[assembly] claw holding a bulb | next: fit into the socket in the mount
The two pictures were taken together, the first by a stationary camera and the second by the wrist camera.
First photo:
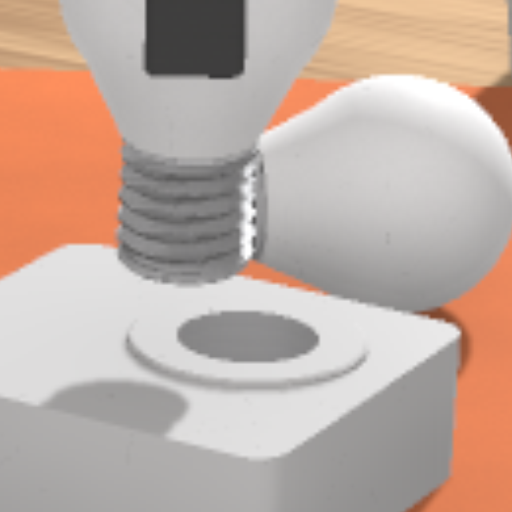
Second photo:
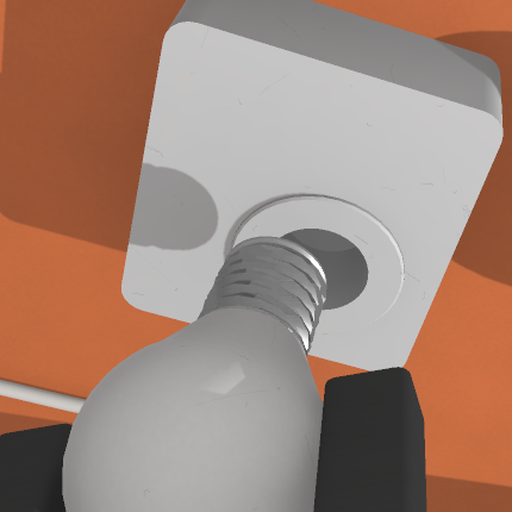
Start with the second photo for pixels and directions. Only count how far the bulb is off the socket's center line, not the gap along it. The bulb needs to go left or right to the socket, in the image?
Right
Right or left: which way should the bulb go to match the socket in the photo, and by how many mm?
Right, 6.1 mm
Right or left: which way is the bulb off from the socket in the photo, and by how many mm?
Left, 6.1 mm
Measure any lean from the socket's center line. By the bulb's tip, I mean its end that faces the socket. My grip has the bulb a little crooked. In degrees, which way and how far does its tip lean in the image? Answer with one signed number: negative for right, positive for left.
-4°
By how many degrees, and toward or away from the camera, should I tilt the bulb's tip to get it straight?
3 degrees, away from the camera.
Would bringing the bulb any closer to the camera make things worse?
Yes
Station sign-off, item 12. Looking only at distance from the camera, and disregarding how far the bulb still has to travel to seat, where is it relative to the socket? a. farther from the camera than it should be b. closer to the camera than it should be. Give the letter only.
b
